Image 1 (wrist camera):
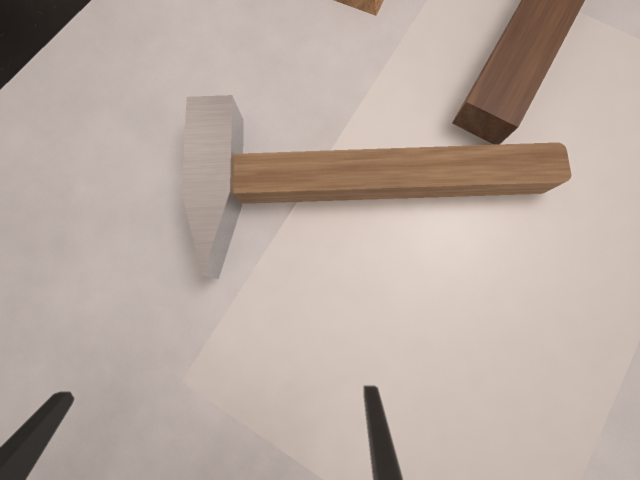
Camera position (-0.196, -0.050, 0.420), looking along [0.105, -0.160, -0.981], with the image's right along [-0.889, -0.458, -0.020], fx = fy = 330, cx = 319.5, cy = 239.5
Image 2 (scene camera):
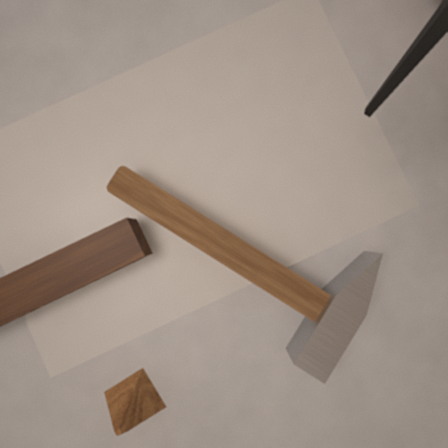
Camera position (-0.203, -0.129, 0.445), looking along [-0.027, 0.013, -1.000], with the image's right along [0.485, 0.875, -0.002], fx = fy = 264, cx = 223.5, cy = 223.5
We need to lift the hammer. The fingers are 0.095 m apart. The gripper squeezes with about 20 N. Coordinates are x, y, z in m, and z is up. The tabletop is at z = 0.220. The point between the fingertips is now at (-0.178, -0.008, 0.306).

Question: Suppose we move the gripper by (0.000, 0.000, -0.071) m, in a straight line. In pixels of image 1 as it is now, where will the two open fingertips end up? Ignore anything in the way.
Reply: (172, 359) and (348, 355)

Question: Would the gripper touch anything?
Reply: No
